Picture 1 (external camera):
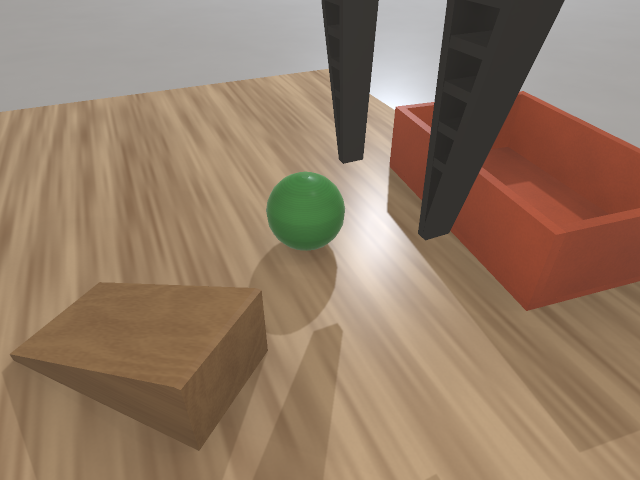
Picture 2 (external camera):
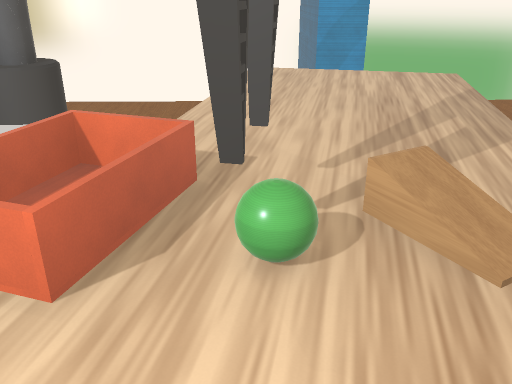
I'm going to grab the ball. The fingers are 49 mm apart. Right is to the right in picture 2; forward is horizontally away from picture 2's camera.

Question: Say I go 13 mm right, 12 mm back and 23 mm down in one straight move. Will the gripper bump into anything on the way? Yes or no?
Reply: Yes
